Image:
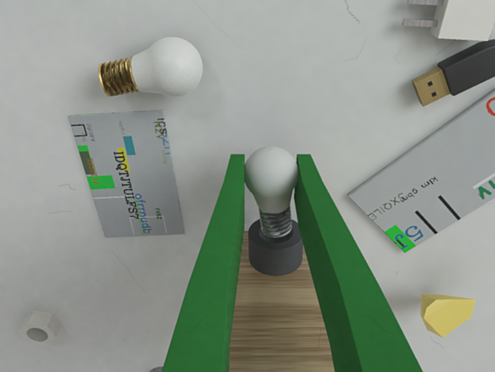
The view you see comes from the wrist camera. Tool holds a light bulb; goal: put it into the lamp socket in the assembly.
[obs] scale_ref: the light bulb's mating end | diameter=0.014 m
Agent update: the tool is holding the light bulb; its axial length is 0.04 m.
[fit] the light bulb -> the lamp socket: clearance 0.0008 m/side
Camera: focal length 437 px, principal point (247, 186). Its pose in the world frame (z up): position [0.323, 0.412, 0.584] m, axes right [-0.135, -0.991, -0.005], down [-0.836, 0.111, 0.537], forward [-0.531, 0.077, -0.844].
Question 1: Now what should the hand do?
Tilt the light bulb's rear end 5 deg right, pivoting on its leading end. Then push it straight in.
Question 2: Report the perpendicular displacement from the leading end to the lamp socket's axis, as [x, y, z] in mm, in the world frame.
[0.0, 0.4, 0.1]
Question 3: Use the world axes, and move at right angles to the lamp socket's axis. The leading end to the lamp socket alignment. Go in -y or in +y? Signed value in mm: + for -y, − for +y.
-0.4
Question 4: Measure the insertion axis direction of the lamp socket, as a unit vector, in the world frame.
[-0.99, 0.11, 0.00]
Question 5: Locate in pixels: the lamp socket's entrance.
(275, 231)
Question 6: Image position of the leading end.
(276, 228)
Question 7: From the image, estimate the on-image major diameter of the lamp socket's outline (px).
35
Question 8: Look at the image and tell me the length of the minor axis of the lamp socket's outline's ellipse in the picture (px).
22
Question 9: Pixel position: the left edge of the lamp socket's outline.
(258, 231)
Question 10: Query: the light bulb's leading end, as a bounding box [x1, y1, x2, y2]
[261, 219, 291, 238]
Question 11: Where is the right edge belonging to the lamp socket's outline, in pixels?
(293, 232)
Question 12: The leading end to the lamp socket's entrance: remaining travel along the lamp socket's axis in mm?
1.6 mm
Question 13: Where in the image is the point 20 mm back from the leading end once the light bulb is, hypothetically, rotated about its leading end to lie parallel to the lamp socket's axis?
(277, 191)
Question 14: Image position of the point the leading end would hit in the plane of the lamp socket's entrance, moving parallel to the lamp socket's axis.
(276, 231)
